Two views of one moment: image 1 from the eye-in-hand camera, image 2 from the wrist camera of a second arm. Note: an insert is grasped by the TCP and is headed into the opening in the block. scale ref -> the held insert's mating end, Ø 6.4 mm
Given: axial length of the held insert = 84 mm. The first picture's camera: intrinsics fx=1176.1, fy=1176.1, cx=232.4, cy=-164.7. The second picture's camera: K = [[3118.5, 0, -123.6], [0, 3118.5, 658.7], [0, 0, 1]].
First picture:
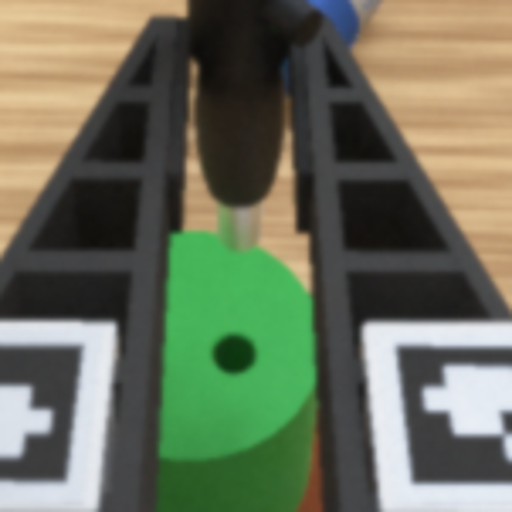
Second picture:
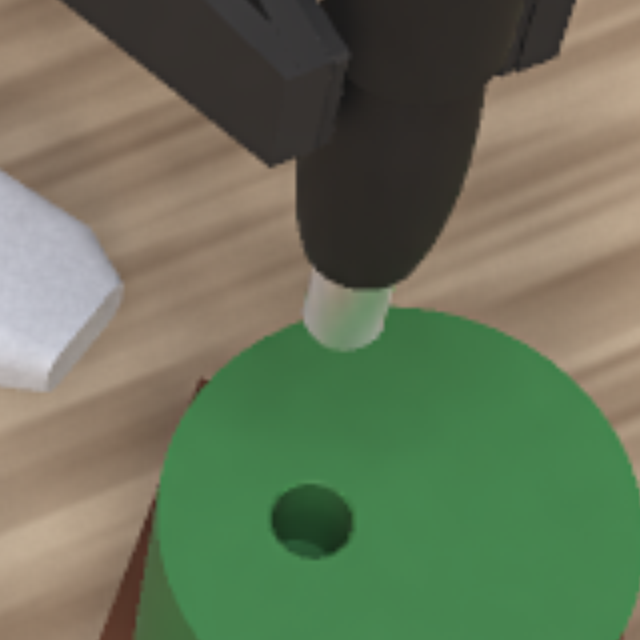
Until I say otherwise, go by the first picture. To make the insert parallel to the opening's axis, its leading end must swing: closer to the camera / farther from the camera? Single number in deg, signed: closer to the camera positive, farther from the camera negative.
+3

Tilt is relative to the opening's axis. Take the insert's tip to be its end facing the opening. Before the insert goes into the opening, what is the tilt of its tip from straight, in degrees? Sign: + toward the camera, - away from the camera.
-3°

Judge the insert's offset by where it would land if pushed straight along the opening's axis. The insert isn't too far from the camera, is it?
No, it isn't.

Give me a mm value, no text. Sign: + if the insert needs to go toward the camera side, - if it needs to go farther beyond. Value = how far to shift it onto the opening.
-3

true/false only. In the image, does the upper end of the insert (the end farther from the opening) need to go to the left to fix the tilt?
false

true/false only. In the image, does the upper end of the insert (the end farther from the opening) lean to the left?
true
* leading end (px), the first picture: x=239, y=238
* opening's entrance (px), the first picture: x=234, y=353
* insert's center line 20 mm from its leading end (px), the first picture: x=239, y=141
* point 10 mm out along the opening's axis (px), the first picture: x=235, y=312
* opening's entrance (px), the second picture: x=312, y=519
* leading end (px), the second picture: x=341, y=323
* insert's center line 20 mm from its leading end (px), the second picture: x=378, y=175
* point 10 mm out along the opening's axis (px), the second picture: x=326, y=467
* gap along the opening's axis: 30 mm
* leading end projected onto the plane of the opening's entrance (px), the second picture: x=297, y=491
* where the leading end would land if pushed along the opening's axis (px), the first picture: x=233, y=369

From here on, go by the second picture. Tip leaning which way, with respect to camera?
Toward the camera.

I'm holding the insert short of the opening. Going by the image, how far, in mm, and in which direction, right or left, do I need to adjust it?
2 mm, right

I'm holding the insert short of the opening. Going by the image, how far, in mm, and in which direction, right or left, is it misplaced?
2 mm, left
